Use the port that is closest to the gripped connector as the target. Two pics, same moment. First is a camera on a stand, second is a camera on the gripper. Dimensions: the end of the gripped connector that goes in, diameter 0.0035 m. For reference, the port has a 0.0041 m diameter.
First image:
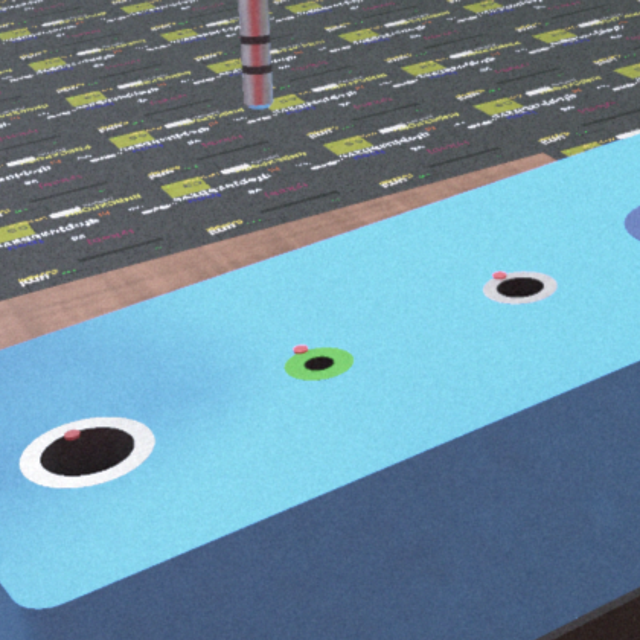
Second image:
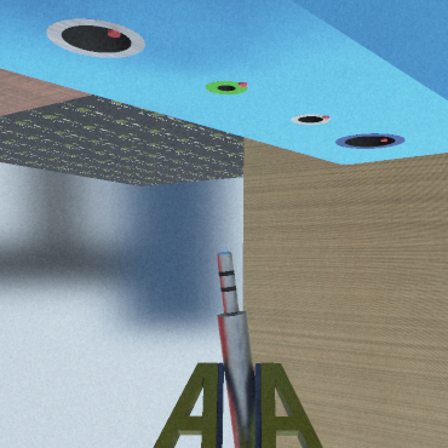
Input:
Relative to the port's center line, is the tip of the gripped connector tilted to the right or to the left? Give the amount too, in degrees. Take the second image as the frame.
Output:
8° left

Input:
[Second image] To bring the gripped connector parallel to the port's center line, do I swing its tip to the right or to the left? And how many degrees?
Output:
8° right

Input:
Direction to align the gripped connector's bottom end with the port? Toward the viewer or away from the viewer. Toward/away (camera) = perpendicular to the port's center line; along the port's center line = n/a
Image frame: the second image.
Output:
away

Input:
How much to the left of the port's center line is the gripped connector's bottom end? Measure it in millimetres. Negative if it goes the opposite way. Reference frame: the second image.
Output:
+0.5
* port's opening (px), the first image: (319, 363)
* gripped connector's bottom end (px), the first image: (258, 106)
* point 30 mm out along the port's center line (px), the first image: (290, 147)
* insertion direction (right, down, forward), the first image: [0.10, 0.88, 0.46]
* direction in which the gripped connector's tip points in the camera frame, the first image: [0.02, 0.93, 0.35]
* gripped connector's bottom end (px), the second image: (223, 251)
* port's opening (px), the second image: (226, 88)
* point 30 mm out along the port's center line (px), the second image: (225, 228)
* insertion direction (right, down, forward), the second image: [0.01, -0.99, -0.15]
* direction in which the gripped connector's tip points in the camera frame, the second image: [-0.12, -0.97, -0.20]
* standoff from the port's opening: 35.4 mm
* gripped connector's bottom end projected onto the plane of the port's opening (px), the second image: (224, 83)
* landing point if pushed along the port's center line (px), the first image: (295, 365)

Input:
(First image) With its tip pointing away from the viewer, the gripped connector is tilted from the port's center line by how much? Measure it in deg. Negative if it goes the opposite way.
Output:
-6

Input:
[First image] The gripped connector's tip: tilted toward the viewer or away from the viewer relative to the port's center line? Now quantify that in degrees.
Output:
6° toward
